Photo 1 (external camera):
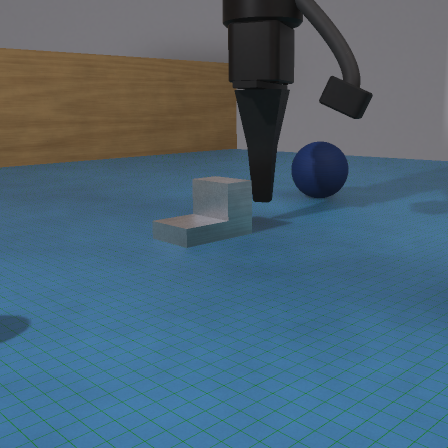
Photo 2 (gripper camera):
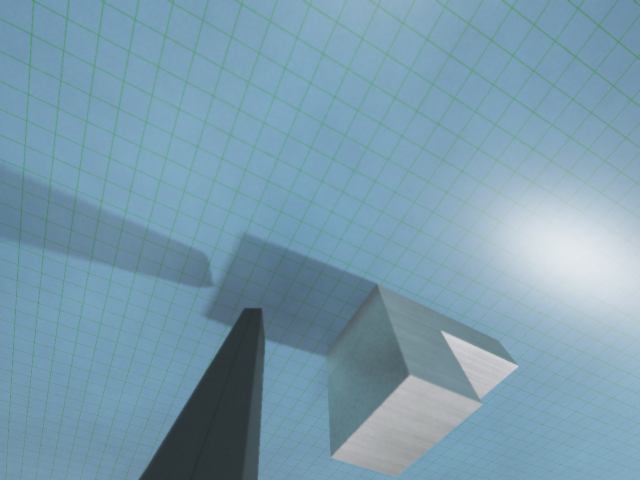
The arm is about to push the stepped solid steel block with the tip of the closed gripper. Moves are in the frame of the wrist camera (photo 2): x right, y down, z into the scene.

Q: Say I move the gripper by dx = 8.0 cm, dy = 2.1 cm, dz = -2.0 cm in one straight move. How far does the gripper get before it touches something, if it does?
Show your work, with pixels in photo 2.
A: Path of the gripper's tip: [256, 323] to [506, 413]
Height above the table: 2.0 cm to 4.8 cm
After 3.7 cm, a finger hits the stepped solid steel block at [371, 416].
Answer: About 3.7 cm

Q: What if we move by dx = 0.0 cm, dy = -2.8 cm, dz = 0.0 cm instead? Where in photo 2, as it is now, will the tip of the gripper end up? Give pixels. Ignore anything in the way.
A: [256, 248]
